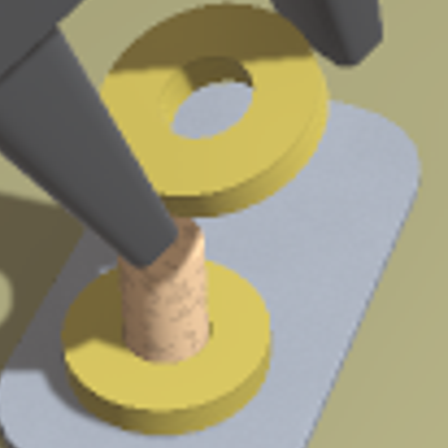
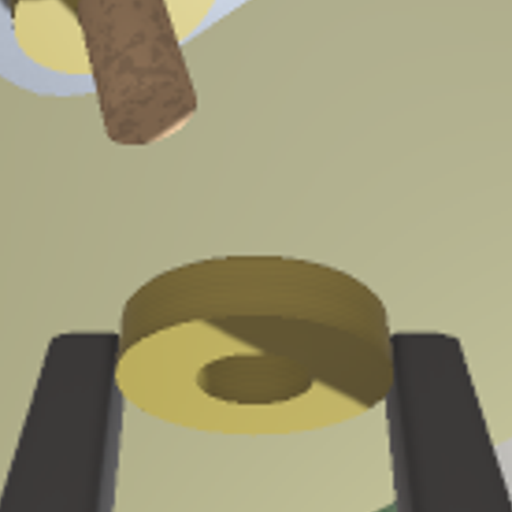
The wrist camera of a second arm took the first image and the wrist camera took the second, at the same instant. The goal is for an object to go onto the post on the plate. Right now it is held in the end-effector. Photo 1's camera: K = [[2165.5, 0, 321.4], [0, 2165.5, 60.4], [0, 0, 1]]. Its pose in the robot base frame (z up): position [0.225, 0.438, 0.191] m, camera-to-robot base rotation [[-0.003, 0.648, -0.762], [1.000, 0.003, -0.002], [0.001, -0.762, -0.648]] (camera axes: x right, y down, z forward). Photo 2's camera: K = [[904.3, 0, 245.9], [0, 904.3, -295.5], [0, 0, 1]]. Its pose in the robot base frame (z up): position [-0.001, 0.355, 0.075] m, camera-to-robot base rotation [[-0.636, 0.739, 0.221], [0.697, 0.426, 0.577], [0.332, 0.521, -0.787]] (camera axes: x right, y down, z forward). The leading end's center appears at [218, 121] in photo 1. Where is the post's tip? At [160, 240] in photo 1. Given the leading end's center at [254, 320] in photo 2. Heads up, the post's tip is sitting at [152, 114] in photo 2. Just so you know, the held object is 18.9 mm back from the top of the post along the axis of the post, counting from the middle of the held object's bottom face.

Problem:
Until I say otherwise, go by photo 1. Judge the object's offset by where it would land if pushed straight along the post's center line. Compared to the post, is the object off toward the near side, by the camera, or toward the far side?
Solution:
Toward the near side, 2 mm.

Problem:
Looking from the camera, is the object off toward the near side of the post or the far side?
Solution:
Near side

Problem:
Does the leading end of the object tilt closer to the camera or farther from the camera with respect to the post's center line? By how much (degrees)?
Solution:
farther, 12 deg

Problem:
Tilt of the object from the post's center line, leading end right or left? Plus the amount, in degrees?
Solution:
right, 16 deg

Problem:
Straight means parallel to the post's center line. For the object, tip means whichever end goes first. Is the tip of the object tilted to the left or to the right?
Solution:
The tip is tilted to the right.
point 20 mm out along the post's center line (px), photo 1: [151, 105]
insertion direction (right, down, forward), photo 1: [0.00, 0.76, 0.65]
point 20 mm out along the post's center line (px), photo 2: [211, 322]
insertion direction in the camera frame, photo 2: [-0.33, -0.52, 0.79]
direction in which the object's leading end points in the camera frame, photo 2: [0.00, -0.55, 0.84]
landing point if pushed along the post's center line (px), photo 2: [194, 133]
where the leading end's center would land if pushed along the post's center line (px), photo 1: [223, 249]
